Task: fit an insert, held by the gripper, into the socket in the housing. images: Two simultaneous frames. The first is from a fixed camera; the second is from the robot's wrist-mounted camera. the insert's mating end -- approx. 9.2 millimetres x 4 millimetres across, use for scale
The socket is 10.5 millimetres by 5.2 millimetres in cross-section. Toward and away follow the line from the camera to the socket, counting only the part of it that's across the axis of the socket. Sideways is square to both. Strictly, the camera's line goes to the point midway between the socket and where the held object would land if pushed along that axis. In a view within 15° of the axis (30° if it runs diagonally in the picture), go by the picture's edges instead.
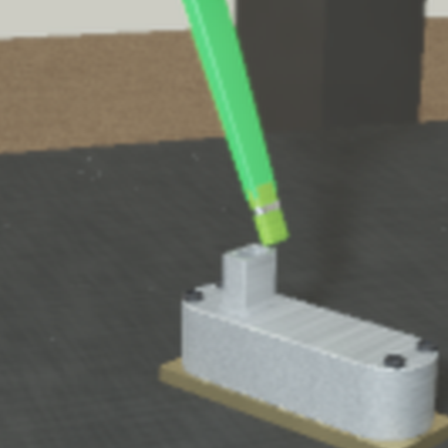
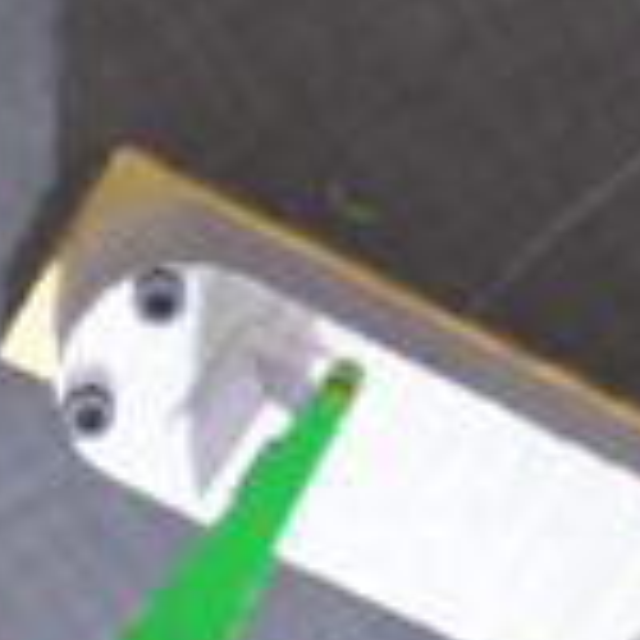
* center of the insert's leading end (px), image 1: (275, 241)
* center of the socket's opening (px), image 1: (250, 252)
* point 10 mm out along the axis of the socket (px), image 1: (251, 217)
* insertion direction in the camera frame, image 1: [-0.02, 0.91, 0.41]
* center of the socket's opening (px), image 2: (268, 478)
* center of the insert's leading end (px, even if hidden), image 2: (332, 398)
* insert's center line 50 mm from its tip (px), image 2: (200, 598)
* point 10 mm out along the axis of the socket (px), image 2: (284, 532)
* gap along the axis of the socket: 0.9 mm
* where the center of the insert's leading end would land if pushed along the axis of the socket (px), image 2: (330, 393)
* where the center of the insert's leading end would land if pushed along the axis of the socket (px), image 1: (275, 244)

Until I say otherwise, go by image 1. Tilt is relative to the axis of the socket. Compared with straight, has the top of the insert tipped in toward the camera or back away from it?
It has tipped 13.5 degrees back away from the camera.

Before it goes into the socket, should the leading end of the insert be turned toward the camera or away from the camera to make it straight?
away

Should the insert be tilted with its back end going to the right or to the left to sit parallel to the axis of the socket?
right

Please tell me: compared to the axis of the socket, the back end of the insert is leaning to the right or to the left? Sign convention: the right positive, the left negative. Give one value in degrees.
-17.8

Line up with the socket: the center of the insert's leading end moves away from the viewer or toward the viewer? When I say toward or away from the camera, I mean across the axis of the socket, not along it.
toward

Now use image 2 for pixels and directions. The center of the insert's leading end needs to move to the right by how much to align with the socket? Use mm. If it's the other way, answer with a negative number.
-8.0

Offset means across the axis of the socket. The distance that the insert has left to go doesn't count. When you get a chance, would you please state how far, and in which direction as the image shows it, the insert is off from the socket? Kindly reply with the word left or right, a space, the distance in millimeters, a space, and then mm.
right 8.0 mm

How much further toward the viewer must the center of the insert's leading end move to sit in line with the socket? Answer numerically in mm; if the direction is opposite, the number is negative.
-6.4
